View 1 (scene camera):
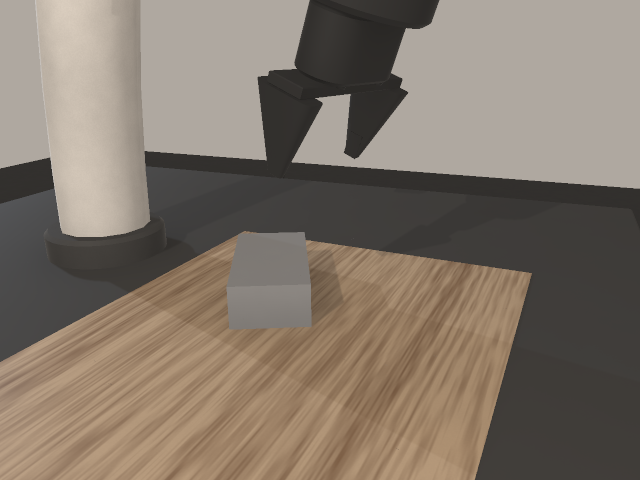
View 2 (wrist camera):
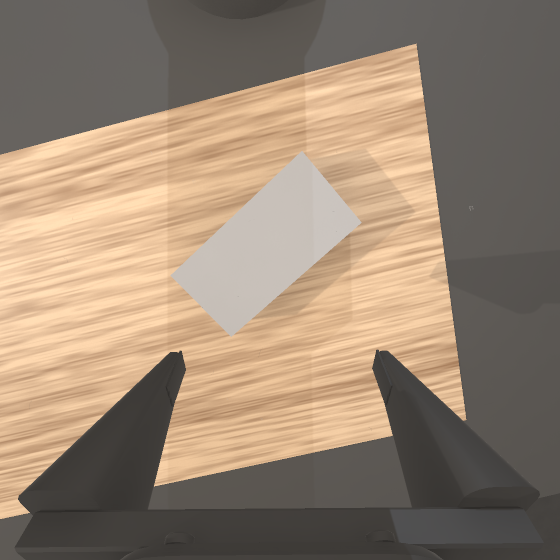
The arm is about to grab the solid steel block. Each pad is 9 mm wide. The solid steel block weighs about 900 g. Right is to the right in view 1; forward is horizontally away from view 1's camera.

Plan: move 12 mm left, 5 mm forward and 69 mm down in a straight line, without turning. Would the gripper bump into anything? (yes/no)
yes
